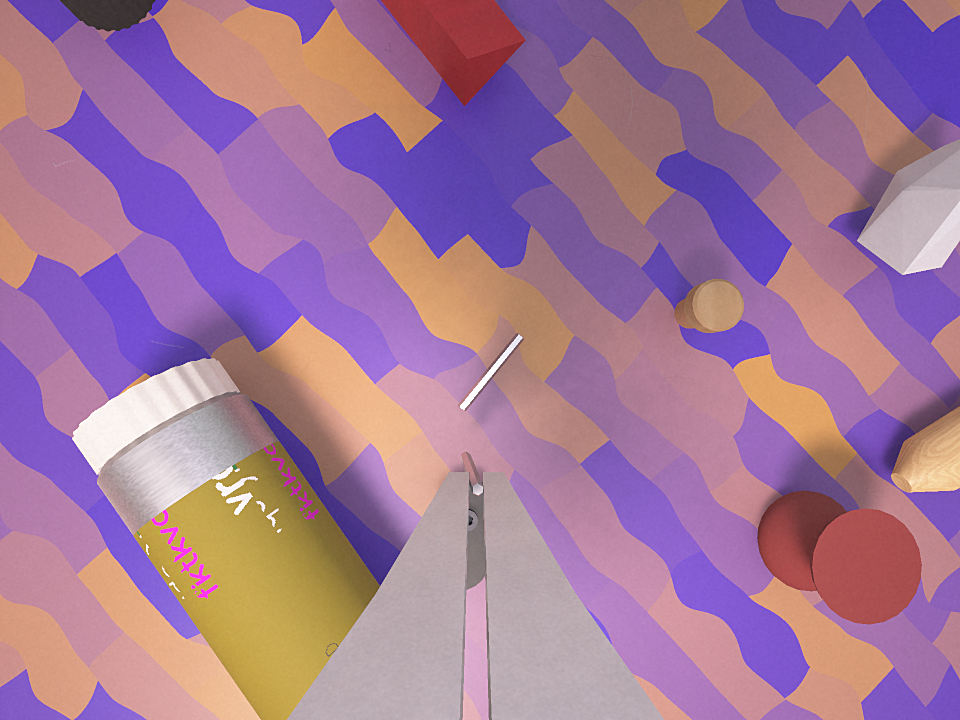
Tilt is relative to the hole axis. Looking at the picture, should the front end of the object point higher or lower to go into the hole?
lower

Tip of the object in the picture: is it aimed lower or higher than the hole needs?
higher

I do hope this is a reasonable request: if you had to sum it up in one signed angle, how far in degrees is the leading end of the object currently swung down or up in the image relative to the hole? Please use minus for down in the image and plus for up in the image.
+8.0°

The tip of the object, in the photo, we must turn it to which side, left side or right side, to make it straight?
right

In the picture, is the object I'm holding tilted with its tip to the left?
Yes

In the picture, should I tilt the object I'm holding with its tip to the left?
No

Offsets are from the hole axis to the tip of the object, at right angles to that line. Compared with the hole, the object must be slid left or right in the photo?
Right

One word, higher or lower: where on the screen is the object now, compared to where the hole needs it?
higher

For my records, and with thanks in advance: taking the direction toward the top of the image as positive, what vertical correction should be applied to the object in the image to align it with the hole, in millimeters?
-22.4 mm
